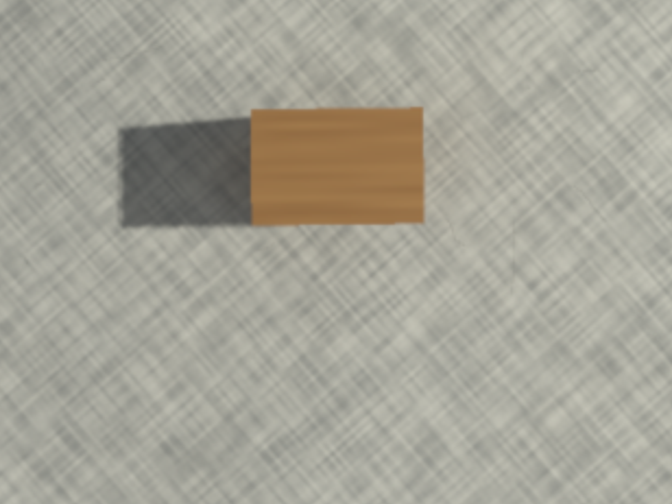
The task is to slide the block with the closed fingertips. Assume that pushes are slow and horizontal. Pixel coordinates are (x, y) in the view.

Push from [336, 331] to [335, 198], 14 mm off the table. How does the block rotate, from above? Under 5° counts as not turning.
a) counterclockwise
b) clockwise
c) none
c
